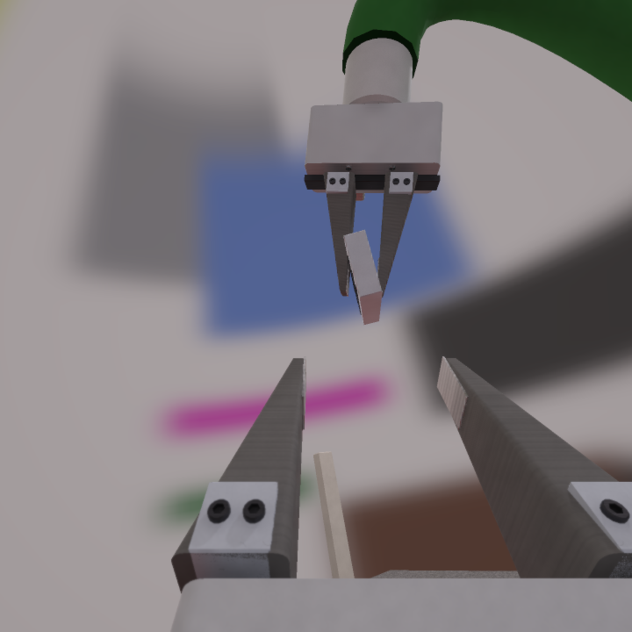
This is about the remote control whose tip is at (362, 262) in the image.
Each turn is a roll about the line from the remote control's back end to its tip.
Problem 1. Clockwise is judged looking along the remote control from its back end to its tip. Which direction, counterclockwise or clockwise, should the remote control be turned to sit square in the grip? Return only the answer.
Counterclockwise
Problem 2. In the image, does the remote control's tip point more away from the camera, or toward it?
Toward
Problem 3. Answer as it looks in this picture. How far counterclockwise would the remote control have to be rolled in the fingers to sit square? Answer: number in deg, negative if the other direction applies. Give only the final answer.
-18.4
